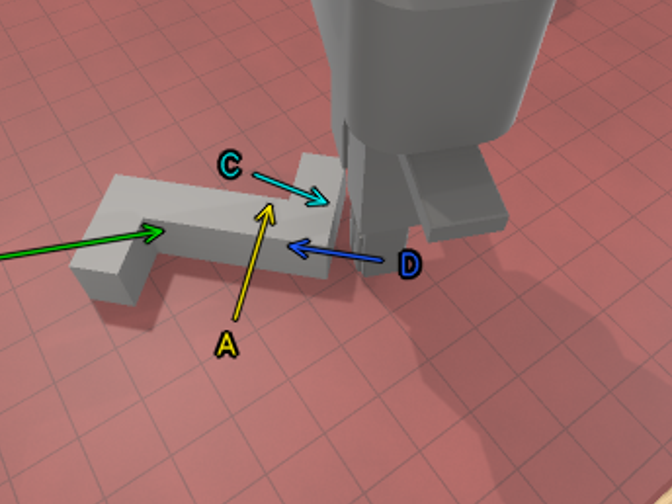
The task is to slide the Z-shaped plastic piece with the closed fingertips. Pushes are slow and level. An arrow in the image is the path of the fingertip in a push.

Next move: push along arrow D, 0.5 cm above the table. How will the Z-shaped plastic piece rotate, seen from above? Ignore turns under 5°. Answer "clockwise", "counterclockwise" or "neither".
neither
